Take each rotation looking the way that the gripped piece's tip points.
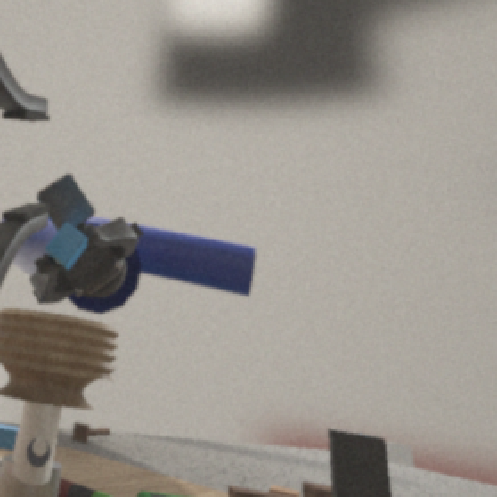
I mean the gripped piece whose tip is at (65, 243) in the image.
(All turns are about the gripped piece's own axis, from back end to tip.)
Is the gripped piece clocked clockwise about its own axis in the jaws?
yes
